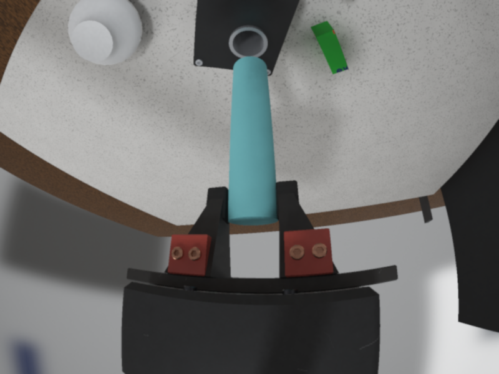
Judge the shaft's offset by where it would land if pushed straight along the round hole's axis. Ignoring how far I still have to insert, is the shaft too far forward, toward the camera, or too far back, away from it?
It's too far back.
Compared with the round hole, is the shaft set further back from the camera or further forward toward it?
Further back
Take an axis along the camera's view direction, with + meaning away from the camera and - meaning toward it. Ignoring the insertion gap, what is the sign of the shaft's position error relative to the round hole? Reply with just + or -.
+
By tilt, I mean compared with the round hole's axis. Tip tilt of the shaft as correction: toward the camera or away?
As correction, the tip should be tilted 5° away from the camera.
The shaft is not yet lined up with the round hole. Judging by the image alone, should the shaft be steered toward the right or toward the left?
Toward the left
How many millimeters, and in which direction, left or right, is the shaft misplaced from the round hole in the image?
2 mm, right
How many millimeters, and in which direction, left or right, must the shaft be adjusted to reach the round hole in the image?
2 mm, left
